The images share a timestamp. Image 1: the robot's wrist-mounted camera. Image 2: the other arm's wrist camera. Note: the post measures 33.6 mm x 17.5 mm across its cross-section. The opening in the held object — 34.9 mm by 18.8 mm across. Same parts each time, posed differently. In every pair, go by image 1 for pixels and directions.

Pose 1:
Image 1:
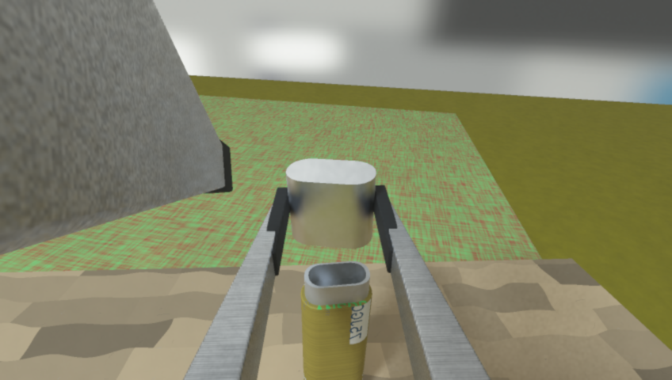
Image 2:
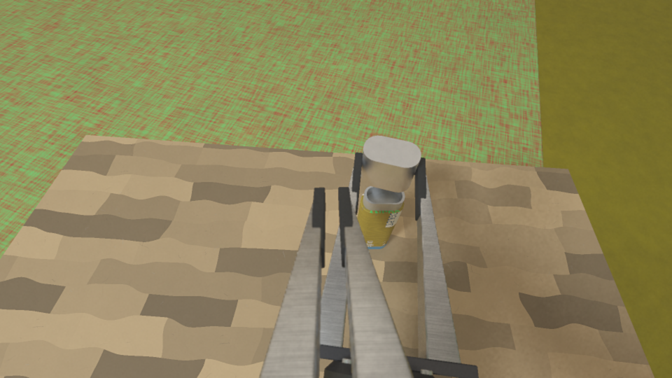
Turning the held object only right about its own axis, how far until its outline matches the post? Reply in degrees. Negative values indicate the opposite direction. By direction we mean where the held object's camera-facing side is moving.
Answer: 17

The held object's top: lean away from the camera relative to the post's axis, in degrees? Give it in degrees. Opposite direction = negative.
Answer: -2

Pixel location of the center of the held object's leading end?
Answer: [332, 232]

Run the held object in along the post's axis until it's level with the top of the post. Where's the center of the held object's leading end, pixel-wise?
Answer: [331, 274]

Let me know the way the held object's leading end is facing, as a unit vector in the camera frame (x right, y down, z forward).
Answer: [0.01, 0.86, 0.50]

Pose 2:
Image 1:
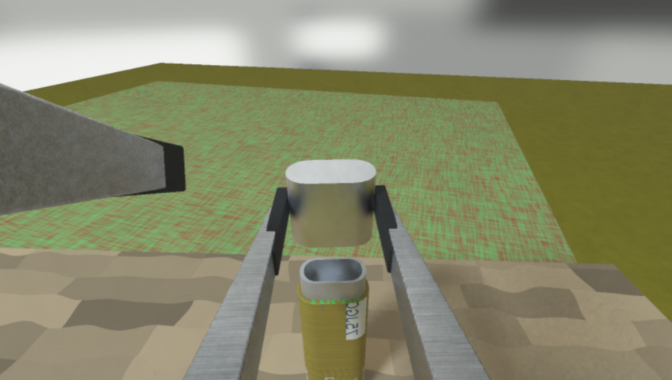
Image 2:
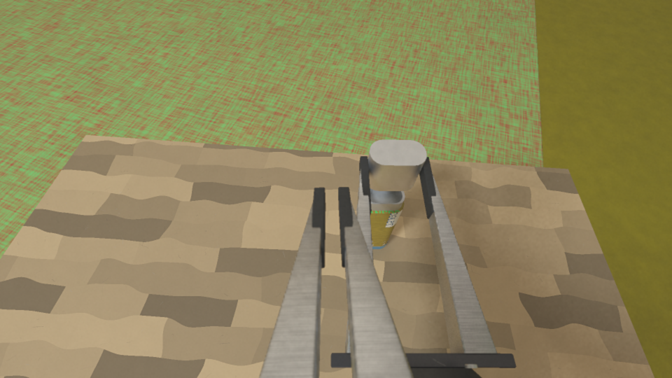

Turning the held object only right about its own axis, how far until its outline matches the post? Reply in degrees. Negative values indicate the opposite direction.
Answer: 0

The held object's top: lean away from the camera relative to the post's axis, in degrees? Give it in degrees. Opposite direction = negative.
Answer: 0

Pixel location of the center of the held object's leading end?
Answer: [332, 232]

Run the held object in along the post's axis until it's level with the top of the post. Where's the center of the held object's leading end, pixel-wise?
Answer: [333, 269]

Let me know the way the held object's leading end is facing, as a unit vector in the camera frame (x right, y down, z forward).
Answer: [0.01, 0.86, 0.50]
